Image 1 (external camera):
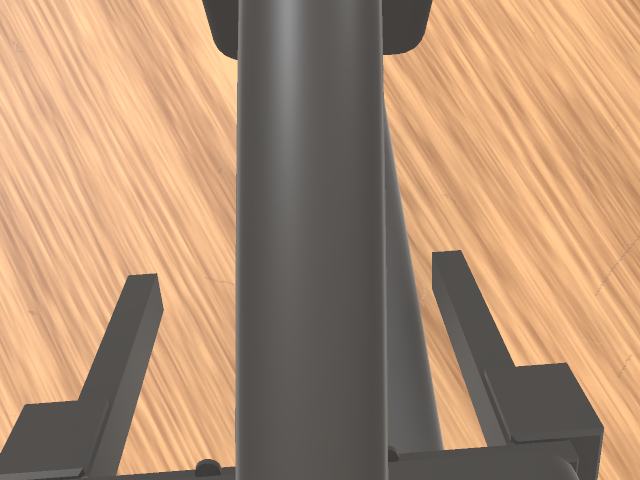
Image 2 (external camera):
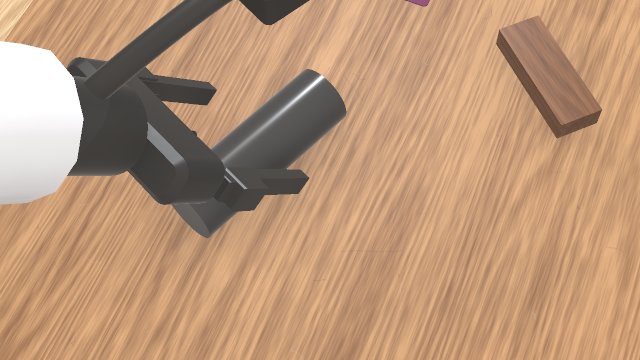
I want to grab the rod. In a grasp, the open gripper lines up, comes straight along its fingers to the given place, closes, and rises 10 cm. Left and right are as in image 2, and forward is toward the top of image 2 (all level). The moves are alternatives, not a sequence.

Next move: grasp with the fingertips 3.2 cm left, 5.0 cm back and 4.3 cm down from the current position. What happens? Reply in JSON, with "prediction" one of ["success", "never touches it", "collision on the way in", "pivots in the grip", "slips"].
{"prediction": "collision on the way in"}

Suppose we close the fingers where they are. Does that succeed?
Yes

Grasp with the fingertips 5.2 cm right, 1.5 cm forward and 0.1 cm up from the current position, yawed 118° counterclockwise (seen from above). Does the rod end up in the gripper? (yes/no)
no
